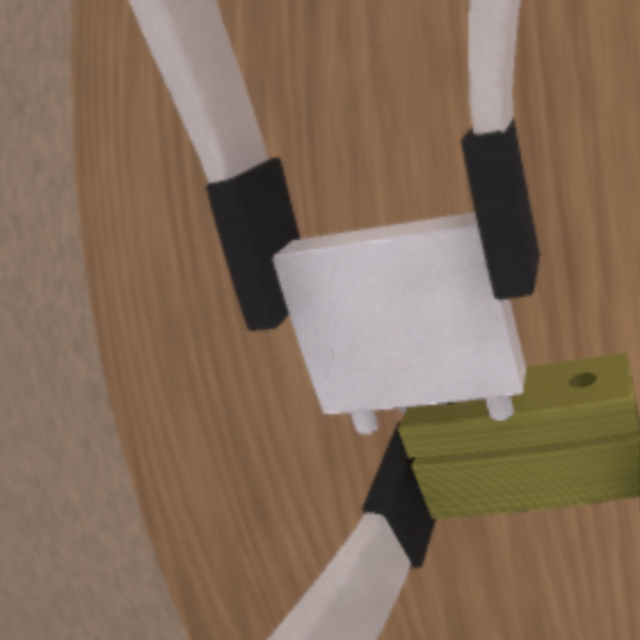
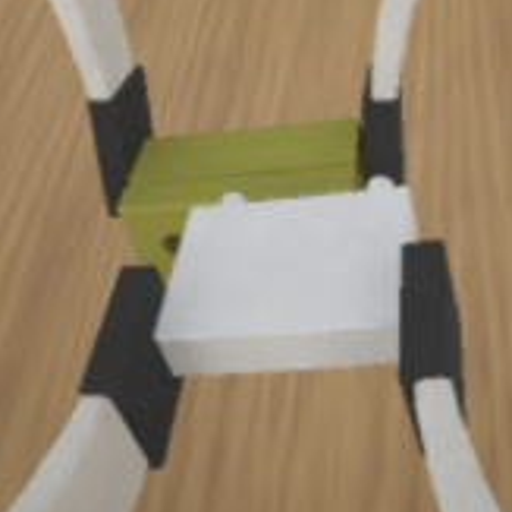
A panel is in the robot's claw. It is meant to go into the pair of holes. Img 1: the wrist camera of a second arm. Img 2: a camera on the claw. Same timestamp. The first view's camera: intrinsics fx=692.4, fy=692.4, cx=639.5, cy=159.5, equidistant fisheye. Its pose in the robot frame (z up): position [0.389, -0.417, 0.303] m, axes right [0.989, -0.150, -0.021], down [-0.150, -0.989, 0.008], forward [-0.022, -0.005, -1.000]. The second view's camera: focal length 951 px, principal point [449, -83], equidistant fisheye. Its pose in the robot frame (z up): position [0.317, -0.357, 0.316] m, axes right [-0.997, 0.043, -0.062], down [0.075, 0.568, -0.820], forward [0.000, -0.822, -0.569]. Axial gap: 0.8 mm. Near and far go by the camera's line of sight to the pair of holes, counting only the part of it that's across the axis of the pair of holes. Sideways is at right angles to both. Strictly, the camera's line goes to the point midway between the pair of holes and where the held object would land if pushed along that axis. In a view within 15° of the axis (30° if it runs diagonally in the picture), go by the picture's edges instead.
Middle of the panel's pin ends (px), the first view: [433, 423]
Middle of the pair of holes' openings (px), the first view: [515, 389]
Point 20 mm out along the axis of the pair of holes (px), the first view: [491, 291]
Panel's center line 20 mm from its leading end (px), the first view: [402, 322]
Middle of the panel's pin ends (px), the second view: [306, 192]
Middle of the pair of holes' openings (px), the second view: [243, 241]
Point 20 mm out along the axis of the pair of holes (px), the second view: [225, 323]
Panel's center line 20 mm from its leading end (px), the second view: [294, 276]
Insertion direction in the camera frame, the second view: [-0.03, -0.38, 0.92]
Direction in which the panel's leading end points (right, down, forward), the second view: [-0.03, -0.39, 0.92]
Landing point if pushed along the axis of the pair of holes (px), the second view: [307, 189]
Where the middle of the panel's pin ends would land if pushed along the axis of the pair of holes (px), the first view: [434, 427]
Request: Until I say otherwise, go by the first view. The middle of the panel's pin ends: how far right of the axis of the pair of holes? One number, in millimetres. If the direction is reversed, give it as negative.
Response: -16.1
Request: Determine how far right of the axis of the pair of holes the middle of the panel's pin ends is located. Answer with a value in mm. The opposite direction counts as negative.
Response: -16.1
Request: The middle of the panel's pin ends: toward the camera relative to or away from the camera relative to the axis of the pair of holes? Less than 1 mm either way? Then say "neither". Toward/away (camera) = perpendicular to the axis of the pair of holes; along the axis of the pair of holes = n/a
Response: Toward
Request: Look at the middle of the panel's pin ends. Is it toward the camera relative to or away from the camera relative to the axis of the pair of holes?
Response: Toward
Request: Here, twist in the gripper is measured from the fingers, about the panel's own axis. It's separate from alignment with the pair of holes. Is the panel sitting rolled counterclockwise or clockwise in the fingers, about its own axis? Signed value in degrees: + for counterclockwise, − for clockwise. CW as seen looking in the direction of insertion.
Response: 0
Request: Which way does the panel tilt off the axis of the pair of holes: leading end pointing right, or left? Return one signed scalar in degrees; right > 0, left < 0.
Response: 0
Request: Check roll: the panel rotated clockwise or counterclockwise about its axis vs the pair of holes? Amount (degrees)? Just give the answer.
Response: 1 degree counterclockwise
